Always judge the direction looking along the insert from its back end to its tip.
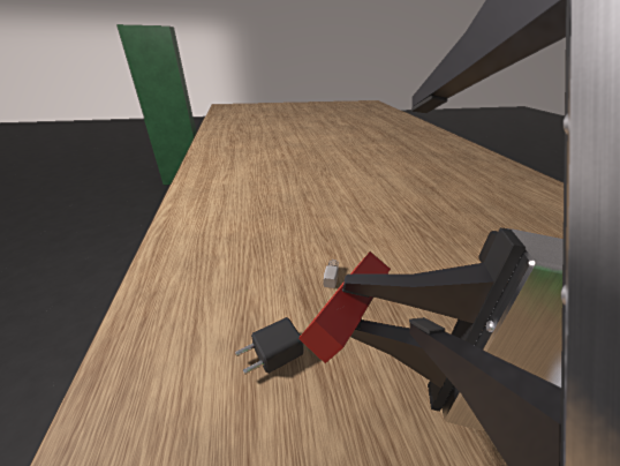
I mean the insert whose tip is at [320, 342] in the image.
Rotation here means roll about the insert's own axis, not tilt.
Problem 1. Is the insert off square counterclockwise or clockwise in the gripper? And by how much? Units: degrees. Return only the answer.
Counterclockwise, 24°
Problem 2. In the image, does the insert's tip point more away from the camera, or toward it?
Toward
